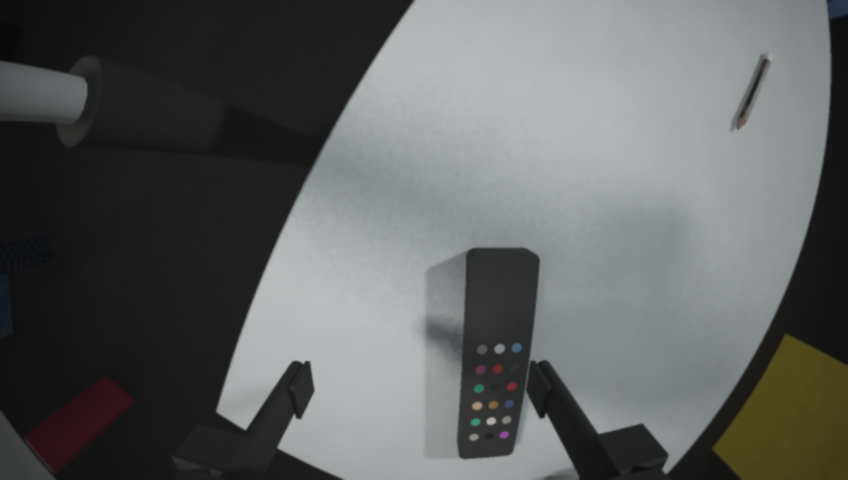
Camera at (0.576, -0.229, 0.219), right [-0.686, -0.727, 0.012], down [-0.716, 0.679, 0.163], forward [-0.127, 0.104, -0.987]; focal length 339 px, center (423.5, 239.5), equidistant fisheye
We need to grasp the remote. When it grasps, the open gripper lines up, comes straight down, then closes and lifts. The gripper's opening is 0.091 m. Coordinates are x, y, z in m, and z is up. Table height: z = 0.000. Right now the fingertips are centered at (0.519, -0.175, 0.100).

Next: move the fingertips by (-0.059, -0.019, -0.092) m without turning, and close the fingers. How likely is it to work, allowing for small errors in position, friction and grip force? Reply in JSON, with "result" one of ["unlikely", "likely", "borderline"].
{"result": "likely"}
